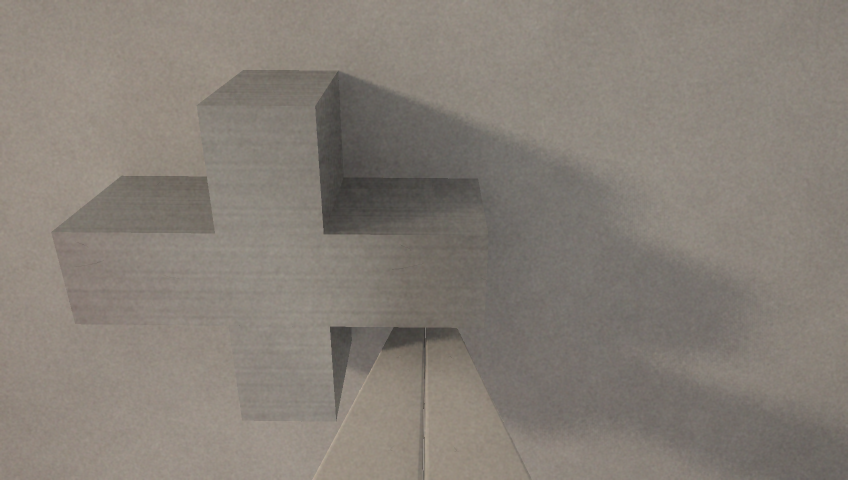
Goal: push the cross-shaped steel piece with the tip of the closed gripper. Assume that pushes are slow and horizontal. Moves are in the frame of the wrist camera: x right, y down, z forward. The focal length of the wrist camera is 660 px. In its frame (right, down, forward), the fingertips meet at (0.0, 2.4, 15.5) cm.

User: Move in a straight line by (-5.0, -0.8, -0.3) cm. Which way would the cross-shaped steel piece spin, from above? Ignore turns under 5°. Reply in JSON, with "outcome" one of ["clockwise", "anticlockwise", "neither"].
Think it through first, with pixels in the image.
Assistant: The push goes from (425, 343) to (206, 311).
In the image, it goes mostly left.
The center of mass is at (289, 246). Projected to the push's height, it's at (292, 240).
The push's line passes below the center of mass.
Pushing left, below the center of mass, turns it clockwise.
Answer: {"outcome": "clockwise"}
